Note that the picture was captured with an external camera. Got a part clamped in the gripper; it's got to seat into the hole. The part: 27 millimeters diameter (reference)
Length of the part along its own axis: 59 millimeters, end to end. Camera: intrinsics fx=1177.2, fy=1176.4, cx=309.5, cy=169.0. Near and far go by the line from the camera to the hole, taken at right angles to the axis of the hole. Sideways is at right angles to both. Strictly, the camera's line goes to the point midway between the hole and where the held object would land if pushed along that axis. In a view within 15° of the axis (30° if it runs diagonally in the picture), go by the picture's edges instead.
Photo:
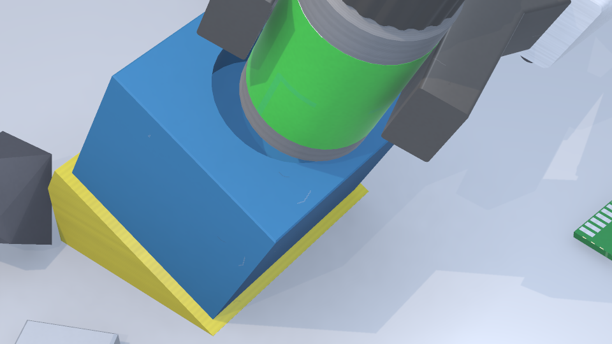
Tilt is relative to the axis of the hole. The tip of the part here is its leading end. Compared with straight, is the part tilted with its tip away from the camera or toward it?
It's tilted with its tip away from the camera.
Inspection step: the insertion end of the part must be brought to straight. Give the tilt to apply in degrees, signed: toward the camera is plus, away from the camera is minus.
3°
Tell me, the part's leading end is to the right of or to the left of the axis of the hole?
Right
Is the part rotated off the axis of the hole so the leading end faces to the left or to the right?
Right
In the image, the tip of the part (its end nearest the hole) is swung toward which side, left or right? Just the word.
right
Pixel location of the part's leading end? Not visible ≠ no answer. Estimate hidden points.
x=304, y=103
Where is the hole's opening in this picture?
x=286, y=94
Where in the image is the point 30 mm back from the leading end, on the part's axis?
x=356, y=20
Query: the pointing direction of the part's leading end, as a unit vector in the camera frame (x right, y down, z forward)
[-0.30, 0.43, 0.85]
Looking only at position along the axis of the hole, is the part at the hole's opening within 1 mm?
Yes
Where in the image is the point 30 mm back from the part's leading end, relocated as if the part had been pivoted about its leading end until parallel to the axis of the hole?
x=364, y=16
